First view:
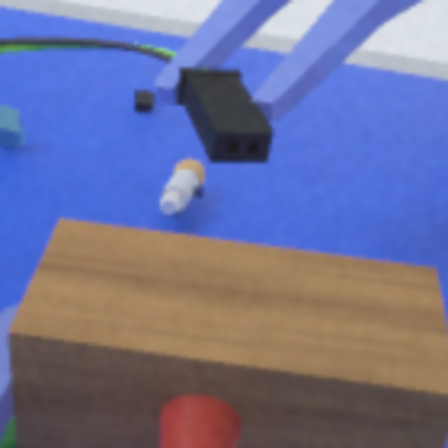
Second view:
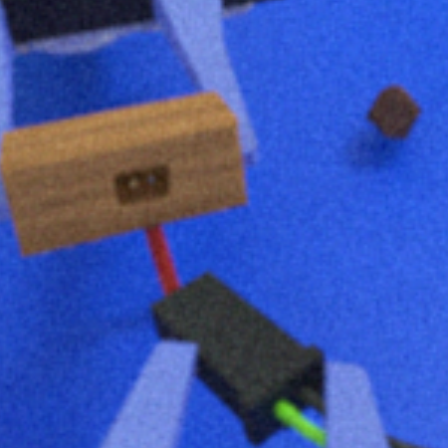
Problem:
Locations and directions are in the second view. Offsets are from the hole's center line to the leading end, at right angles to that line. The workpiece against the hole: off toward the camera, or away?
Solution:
away
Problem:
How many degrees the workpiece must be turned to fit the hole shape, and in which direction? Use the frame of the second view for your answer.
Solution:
4.6° clockwise
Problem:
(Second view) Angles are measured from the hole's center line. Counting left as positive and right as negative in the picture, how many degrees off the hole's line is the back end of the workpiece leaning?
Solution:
-20.2°
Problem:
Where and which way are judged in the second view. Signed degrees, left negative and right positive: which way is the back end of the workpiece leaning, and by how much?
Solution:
+20.2°
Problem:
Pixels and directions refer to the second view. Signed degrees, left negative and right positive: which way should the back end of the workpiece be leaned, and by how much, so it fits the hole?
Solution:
-20.2°
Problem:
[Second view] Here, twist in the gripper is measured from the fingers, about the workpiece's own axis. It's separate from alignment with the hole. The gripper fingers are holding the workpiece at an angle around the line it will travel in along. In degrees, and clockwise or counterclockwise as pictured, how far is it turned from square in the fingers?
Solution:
16.1 degrees, counterclockwise
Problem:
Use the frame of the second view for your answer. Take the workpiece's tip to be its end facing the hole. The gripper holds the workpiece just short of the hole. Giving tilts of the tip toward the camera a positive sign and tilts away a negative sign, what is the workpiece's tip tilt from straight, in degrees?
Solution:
+7.3°
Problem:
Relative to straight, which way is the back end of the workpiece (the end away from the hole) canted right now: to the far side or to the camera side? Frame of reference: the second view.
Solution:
Far side
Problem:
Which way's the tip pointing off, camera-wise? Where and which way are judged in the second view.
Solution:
Toward the camera.
